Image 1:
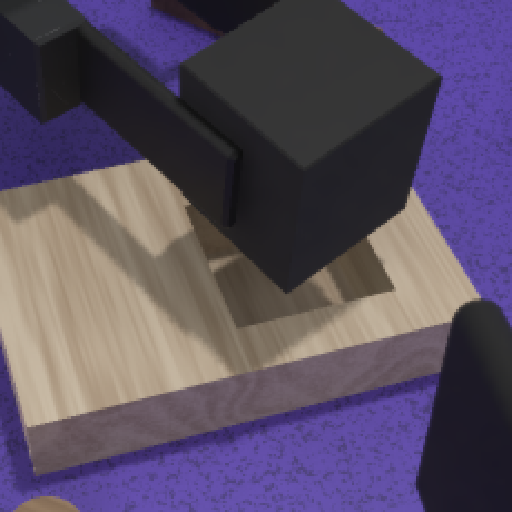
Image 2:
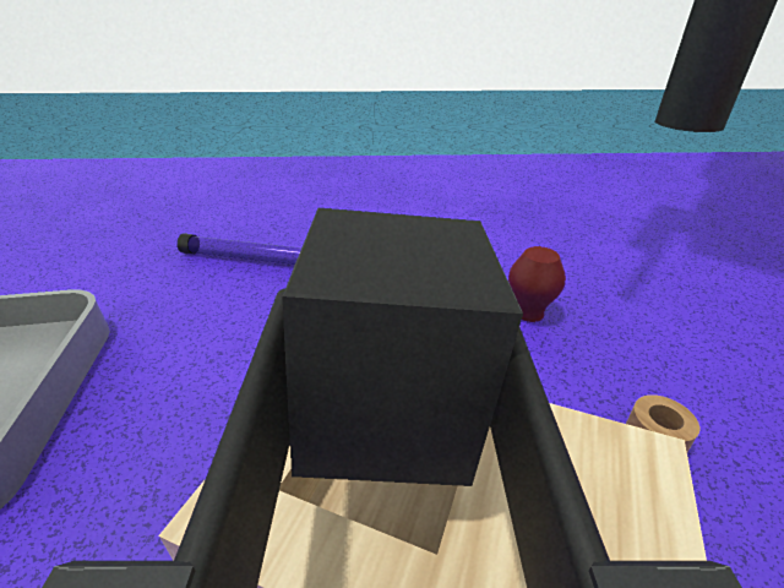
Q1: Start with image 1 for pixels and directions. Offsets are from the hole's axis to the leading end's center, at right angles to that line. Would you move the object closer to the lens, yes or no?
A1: Yes

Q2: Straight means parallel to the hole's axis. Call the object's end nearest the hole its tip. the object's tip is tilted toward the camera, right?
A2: no

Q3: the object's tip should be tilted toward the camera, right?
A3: yes

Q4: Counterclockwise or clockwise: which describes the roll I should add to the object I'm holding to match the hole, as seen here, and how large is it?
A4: Clockwise, 22°.

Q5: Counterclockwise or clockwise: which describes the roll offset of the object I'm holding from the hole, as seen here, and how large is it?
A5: Counterclockwise, 22°.

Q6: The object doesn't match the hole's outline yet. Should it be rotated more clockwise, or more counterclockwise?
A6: It should be rotated more clockwise.
